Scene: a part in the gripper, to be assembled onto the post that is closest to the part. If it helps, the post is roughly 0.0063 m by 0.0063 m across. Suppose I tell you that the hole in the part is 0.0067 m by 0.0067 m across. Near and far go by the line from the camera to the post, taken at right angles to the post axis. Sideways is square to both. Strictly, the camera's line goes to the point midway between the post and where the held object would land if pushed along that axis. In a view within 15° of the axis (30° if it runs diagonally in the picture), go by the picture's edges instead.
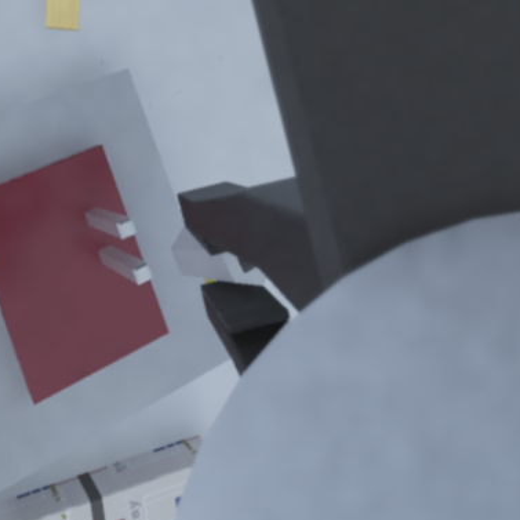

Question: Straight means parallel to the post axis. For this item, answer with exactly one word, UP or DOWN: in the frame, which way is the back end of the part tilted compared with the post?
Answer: UP
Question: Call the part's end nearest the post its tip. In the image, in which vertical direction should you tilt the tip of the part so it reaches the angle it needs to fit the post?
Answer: Up
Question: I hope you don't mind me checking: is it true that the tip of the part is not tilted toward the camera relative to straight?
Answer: Yes
